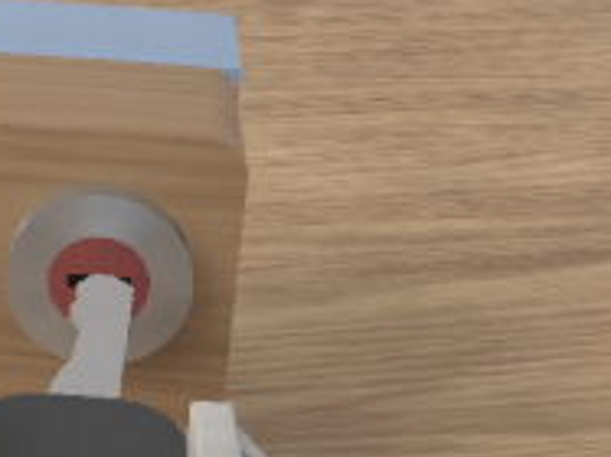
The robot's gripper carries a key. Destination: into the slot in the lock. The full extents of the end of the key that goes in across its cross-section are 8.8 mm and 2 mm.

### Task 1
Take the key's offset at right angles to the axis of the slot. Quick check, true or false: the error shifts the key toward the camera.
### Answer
True
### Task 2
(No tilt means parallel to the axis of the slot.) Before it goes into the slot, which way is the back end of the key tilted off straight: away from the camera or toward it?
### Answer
The back end is tilted 3° away from the camera.
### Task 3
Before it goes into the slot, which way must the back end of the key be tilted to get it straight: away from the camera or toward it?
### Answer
The back end must be tilted 3° toward the camera.
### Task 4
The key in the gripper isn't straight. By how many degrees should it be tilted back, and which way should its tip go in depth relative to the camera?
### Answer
3°, tip away from the camera
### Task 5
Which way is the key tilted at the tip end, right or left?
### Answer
Right
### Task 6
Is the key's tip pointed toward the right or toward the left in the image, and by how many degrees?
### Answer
Toward the right, 2°
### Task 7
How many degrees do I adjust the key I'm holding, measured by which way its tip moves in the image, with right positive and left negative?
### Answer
-2°
